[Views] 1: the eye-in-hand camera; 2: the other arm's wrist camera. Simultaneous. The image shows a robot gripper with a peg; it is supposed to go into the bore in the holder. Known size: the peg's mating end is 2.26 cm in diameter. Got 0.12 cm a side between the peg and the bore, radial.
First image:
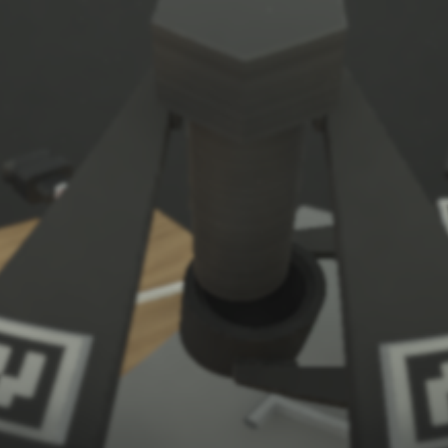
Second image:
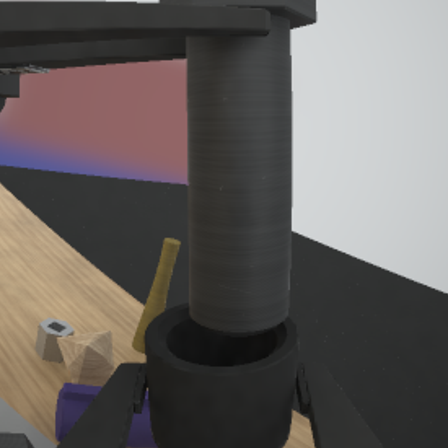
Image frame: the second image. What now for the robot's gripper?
Swing the peg's rear end 4° toward the camera, pivoting on its tip. Move the peg 0.004 m left and 0.004 m toward the camera. Then slide it straight in.
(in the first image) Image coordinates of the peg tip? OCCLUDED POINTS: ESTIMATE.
[240, 268]
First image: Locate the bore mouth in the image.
[255, 283]
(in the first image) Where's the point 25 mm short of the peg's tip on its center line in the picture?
[243, 213]
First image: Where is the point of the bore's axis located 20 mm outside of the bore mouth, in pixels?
[265, 242]
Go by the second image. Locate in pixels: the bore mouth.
[221, 331]
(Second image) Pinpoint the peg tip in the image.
[238, 318]
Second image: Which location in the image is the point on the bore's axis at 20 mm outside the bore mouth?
[222, 248]
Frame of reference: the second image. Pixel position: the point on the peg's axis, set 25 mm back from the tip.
[239, 213]
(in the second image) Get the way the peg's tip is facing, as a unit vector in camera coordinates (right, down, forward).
[0.01, 1.00, 0.01]
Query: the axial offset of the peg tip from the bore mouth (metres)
0.001 m
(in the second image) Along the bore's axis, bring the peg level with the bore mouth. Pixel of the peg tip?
[238, 322]
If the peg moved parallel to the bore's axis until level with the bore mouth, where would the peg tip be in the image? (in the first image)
[240, 270]
